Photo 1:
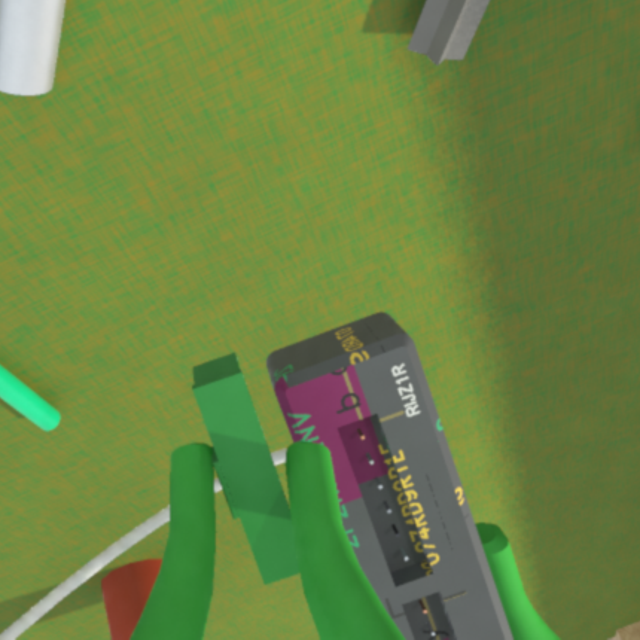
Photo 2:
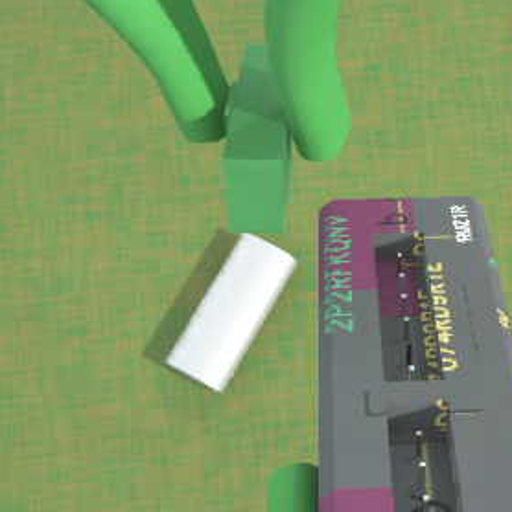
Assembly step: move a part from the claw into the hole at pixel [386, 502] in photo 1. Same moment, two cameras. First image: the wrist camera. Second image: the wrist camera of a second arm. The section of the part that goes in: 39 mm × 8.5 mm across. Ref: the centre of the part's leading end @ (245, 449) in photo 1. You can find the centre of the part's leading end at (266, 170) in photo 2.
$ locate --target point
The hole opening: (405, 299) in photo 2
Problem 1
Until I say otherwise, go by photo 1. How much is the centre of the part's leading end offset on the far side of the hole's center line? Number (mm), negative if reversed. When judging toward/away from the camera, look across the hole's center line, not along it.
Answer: -26
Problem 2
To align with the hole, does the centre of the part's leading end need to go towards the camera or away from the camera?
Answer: away
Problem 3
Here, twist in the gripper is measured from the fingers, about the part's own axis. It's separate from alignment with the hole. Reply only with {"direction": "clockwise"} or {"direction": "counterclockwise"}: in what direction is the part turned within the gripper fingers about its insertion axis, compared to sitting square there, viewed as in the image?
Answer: {"direction": "counterclockwise"}
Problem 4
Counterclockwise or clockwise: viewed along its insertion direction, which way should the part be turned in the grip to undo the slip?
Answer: It should be turned clockwise in the grip.
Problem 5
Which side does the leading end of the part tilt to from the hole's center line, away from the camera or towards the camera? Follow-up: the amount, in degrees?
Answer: 1 degree towards
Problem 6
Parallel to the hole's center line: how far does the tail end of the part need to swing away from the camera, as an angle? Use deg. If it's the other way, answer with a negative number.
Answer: -1
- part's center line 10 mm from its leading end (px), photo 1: (251, 471)
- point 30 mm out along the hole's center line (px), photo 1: (425, 580)
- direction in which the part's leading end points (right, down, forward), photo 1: [-0.07, -0.24, 0.97]
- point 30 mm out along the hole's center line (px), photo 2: (407, 133)
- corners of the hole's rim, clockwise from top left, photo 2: (372, 233), (422, 232), (444, 379), (384, 381)
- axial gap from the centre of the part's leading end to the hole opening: 9 mm
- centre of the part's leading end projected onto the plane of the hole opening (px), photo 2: (269, 216)
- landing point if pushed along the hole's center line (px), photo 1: (242, 430)
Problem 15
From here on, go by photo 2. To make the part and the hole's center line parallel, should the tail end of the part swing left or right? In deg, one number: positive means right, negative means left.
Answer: -1
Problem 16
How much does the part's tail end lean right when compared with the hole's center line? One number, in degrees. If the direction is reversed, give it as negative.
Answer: 1
